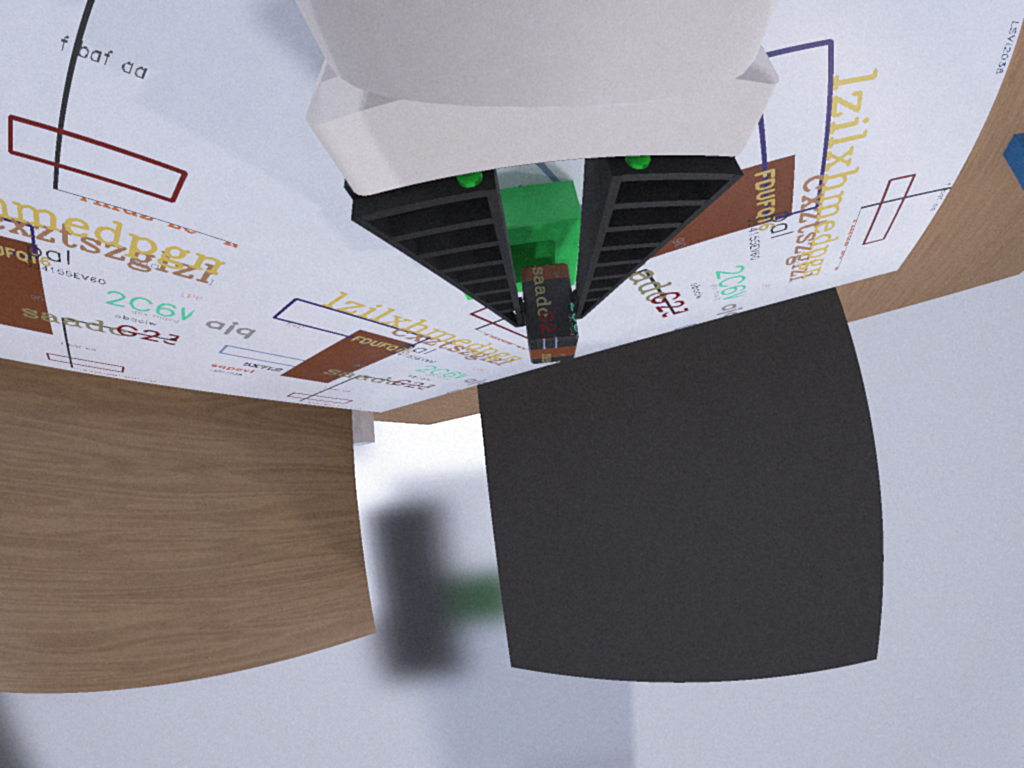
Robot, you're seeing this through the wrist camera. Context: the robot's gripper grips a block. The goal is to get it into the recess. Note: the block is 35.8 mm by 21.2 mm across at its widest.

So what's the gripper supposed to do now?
Move the block 4.3 mm left and 4.3 mm closer to the camera. Then guide it straight in.
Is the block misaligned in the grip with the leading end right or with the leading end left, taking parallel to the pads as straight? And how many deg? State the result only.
right, 2°
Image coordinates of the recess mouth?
[532, 263]
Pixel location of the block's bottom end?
[544, 281]
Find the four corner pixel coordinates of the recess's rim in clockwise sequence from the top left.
[505, 246], [555, 239], [554, 277], [512, 283]
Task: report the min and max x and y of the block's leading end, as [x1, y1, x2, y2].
[521, 262, 565, 298]
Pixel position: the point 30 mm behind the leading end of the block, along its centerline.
[551, 341]
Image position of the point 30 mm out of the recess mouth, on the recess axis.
[541, 320]
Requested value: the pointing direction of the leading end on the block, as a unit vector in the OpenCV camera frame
[-0.09, -0.97, 0.21]
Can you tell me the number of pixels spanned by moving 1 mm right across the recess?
2.1
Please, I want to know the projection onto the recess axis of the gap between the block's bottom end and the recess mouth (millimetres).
8.8 mm
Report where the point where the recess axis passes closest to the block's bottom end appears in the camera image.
[534, 279]
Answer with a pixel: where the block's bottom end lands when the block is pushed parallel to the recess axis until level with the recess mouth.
[541, 266]
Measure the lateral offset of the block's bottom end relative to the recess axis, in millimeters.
6.0 mm
